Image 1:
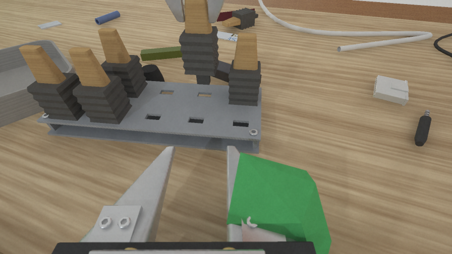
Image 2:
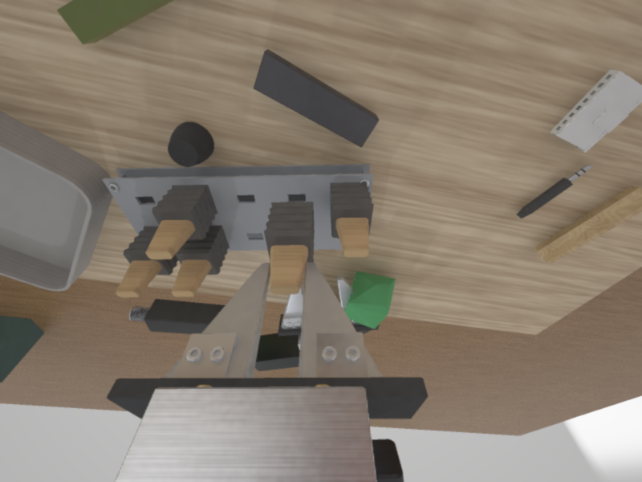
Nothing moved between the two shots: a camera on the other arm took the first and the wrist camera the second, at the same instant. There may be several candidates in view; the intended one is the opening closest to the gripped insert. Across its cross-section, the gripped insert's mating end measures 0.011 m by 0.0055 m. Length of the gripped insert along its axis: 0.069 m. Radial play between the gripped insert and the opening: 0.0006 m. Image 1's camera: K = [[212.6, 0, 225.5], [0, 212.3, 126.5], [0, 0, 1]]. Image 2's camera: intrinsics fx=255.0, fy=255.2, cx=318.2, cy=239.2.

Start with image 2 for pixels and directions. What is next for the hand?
Move the gripped insert 0.0019 m away from the camera. Then push it straight in.
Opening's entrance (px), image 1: [204, 94]
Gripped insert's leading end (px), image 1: [203, 82]
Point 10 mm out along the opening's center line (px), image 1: [203, 85]
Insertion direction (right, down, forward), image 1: [0.01, 0.71, 0.70]
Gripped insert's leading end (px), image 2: [295, 204]
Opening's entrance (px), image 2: [296, 198]
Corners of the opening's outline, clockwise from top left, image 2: [287, 194], [305, 194], [305, 202], [288, 202]
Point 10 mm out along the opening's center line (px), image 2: [295, 206]
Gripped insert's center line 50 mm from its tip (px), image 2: [288, 259]
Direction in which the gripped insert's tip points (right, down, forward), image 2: [0.00, -0.66, 0.75]
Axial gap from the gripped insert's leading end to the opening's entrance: 0.0111 m
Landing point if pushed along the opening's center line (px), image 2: [296, 196]
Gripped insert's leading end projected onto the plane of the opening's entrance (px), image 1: [205, 93]
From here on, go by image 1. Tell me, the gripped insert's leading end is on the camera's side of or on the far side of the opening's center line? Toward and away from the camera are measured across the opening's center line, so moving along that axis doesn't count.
Far side
